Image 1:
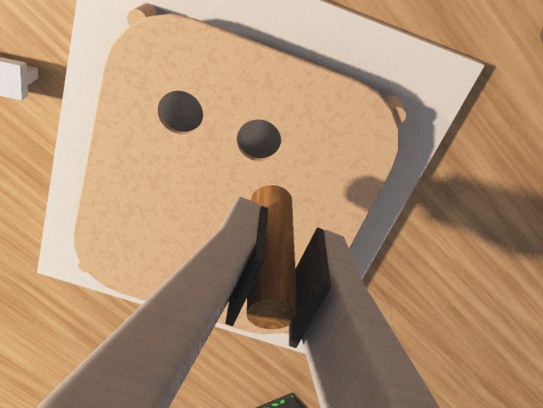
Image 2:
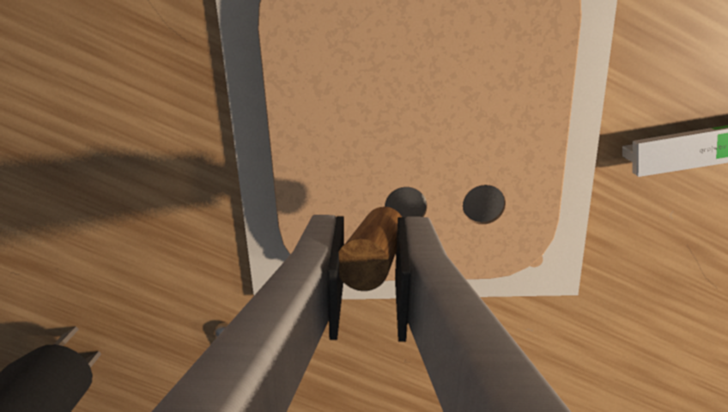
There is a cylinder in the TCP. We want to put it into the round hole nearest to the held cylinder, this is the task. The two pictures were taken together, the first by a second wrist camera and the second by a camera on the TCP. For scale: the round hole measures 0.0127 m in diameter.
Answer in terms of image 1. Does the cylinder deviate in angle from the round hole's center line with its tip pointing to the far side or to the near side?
near side

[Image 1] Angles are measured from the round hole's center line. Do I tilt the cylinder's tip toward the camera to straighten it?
No.

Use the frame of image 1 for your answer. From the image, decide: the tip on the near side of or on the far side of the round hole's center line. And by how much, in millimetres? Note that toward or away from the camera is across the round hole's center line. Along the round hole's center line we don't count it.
far side, 5.2 mm

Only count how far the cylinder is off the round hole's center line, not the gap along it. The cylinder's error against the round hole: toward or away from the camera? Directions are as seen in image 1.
Away

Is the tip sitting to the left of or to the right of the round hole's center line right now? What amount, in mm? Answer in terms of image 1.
right, 5.8 mm

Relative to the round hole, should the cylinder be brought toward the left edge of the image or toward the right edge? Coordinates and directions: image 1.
It should be brought toward the left edge.

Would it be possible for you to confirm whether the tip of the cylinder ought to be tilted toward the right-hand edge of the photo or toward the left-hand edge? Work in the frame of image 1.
It ought to be tilted toward the right-hand edge.

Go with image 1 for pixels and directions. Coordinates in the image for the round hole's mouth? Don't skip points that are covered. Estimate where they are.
[258, 140]

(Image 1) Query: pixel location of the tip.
[271, 200]

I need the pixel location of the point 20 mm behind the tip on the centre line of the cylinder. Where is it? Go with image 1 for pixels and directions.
[271, 262]

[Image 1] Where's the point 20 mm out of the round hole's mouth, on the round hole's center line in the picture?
[252, 172]

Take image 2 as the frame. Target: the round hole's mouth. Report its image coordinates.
[405, 206]

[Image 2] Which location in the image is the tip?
[384, 226]

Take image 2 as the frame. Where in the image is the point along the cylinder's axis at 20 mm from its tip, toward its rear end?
[372, 246]

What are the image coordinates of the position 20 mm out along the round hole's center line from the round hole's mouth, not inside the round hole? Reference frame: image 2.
[409, 234]

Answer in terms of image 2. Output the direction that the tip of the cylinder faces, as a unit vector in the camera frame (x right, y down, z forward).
[0.16, -0.18, 0.97]

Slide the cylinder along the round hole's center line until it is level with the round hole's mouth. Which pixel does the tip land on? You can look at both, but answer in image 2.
[383, 194]

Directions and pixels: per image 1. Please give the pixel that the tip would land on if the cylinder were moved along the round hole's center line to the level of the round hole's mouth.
[276, 160]
